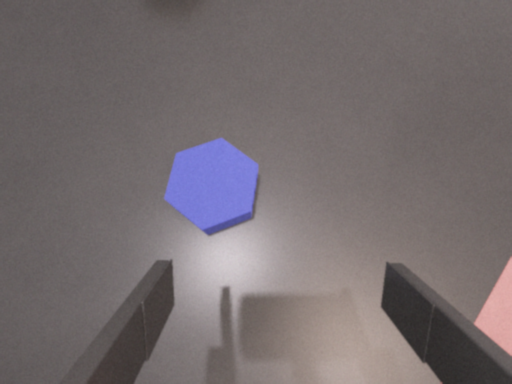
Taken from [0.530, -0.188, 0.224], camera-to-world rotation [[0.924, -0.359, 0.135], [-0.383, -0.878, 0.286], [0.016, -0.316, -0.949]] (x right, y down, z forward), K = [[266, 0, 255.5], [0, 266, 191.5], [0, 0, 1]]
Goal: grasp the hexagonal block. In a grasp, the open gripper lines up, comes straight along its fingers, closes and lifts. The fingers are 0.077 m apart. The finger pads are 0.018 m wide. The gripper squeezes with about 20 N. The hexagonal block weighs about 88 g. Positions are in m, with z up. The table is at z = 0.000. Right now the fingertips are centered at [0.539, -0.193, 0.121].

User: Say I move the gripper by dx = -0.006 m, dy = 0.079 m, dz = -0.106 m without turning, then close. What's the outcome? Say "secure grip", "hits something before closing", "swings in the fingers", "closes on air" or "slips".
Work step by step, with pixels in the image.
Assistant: Open fingertips: [173, 191] and [267, 192]
Their height above the table: 0.015 m
Way in: a finger hits the hexagonal block at [168, 201].
Answer: hits something before closing
